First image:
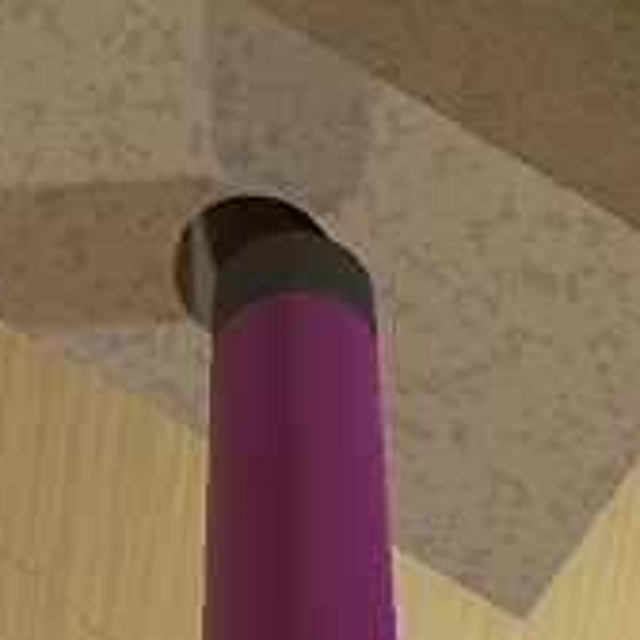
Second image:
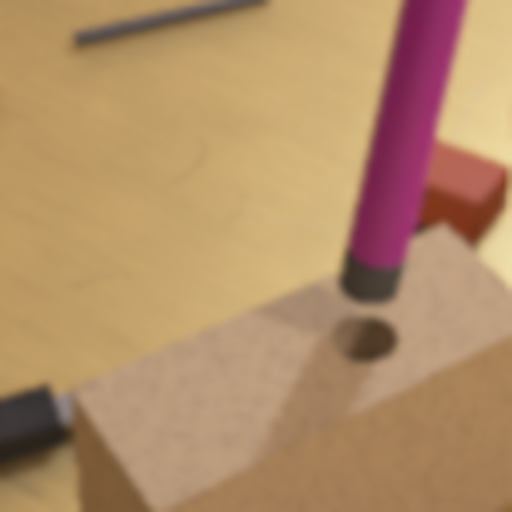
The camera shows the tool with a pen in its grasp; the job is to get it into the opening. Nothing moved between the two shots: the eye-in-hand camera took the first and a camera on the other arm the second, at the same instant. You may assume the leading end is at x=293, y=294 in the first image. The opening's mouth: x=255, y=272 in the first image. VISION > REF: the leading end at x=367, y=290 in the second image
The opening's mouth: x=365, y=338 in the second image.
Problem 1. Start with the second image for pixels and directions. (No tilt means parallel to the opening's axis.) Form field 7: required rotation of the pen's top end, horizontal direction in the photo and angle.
Left, 9°
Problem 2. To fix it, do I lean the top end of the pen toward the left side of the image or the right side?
Left side
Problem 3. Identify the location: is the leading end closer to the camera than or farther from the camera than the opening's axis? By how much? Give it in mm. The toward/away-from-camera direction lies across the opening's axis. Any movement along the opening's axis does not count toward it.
3.9 mm farther
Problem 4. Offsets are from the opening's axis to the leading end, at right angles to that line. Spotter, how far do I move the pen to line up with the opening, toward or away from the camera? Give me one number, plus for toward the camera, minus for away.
+3.9 mm
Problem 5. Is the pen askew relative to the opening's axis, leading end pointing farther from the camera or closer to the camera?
closer
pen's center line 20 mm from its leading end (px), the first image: x=296, y=458
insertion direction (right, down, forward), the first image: [0.14, -0.33, 0.93]
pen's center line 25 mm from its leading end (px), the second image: x=395, y=166
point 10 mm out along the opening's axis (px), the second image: x=367, y=293
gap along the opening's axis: 7.2 mm
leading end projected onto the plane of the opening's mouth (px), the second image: x=365, y=322
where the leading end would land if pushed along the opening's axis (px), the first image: x=306, y=253
